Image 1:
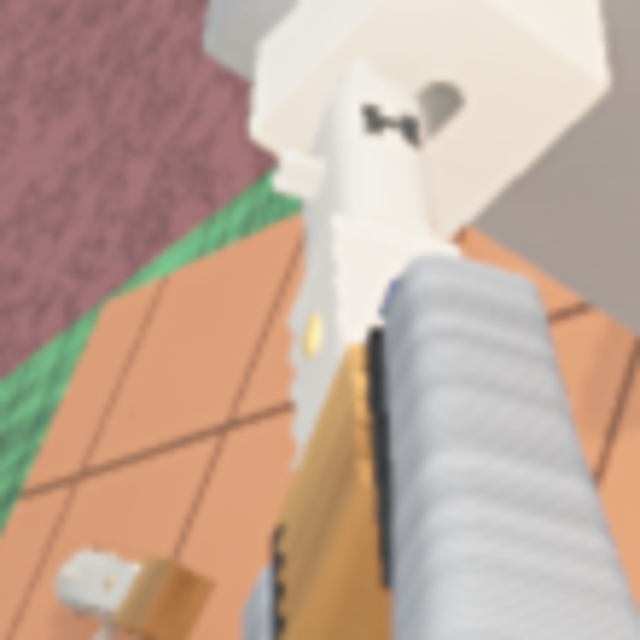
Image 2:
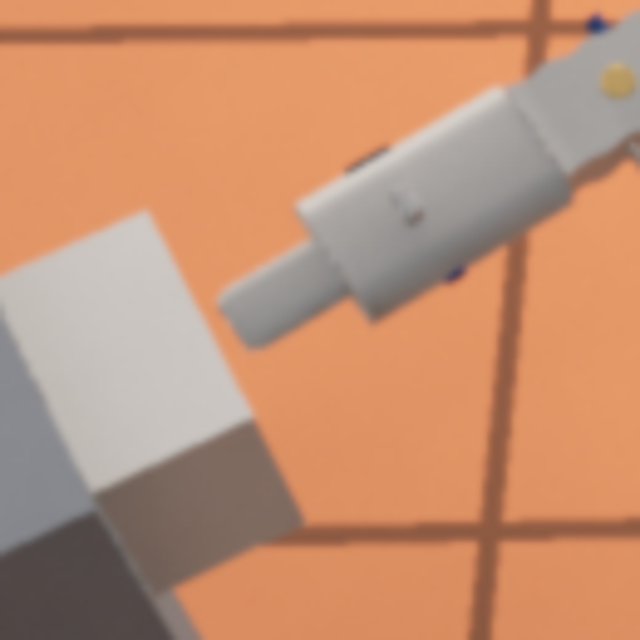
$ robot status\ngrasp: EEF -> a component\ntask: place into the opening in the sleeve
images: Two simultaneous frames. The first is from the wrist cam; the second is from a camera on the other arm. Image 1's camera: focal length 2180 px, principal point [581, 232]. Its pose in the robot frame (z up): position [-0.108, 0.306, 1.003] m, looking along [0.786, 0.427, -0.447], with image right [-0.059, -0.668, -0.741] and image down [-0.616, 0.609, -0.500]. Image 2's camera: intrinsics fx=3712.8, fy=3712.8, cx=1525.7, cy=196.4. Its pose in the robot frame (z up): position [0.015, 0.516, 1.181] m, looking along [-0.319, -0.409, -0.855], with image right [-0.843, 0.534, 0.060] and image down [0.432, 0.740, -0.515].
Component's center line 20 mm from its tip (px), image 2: [486, 174]
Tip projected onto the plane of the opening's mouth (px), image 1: [356, 73]
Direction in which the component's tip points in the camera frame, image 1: [-0.13, -0.53, 0.84]
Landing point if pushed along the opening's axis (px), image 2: [211, 336]
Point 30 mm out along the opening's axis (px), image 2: [624, 183]
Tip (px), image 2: [231, 326]

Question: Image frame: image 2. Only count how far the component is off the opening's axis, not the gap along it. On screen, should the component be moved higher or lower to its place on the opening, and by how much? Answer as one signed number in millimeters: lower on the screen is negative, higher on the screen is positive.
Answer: -2.5 mm

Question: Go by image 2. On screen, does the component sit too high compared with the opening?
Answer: Yes

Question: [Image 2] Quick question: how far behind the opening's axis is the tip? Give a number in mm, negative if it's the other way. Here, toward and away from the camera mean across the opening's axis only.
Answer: -5.2

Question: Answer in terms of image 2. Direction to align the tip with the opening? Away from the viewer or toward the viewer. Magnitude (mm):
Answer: 5.2 mm away
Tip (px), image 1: [355, 85]
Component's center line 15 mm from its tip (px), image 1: [366, 203]

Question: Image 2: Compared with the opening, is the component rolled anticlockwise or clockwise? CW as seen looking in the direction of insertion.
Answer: Anticlockwise
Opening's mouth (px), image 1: [428, 112]

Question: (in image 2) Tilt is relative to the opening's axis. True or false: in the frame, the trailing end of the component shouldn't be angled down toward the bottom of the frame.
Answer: False

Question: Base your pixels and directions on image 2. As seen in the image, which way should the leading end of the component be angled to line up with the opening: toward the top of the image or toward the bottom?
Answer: top

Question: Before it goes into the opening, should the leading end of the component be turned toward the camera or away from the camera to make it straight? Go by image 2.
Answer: away

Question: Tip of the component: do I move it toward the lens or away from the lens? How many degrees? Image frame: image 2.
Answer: Away from the lens, 3°
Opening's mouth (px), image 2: [228, 368]

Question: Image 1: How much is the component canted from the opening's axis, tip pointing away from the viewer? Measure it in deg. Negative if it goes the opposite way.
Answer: 6

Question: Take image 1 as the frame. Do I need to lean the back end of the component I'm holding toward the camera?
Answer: No.
